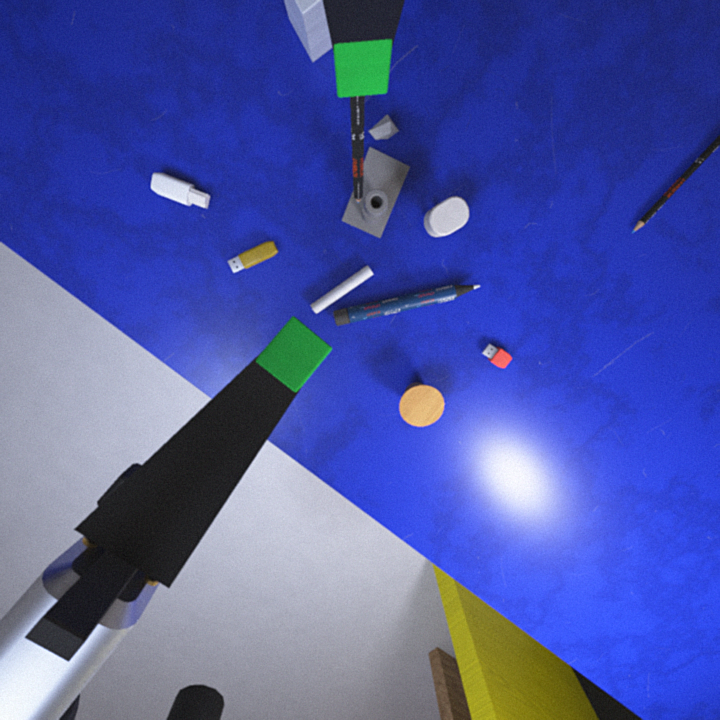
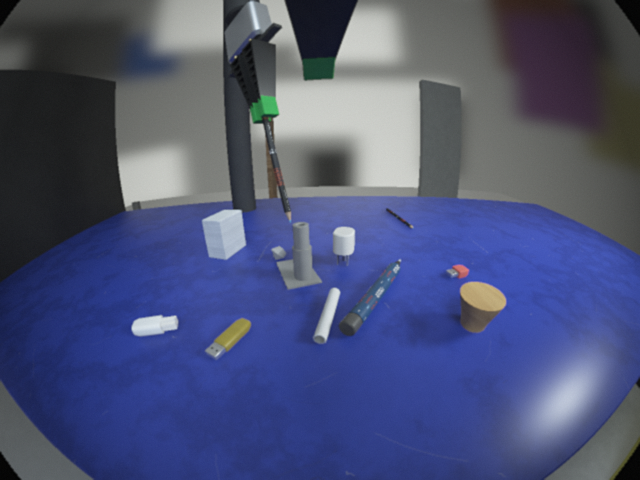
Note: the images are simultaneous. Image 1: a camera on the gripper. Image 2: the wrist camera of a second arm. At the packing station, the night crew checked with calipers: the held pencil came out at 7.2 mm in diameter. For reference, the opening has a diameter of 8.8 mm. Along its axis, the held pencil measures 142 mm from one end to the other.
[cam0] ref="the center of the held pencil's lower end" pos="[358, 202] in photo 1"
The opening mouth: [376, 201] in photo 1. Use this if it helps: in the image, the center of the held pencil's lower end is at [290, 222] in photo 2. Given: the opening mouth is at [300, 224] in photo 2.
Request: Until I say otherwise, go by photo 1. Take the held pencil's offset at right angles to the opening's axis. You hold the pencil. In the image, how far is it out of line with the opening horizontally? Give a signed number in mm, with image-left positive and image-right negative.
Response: +14 mm
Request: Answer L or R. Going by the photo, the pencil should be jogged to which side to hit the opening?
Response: R
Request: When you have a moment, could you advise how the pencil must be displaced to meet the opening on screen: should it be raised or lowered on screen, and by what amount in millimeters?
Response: Raised, 1 mm
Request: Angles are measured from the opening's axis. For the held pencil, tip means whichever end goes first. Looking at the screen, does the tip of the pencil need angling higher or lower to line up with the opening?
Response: Higher
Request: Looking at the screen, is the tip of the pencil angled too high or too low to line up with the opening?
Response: Too low
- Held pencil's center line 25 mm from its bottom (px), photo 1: [358, 184]
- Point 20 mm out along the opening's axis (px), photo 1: [378, 197]
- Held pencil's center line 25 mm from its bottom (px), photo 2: [284, 198]
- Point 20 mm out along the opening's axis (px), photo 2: [299, 206]
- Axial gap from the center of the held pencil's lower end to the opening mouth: 0.5 cm
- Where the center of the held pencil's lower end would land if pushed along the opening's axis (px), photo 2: [290, 227]
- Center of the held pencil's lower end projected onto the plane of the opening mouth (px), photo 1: [358, 203]
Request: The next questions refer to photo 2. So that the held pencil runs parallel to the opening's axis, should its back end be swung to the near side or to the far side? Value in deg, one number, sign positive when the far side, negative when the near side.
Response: -14
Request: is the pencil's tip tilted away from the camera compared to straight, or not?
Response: no
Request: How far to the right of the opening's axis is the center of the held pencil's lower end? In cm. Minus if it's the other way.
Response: -1.0
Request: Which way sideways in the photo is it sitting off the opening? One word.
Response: left
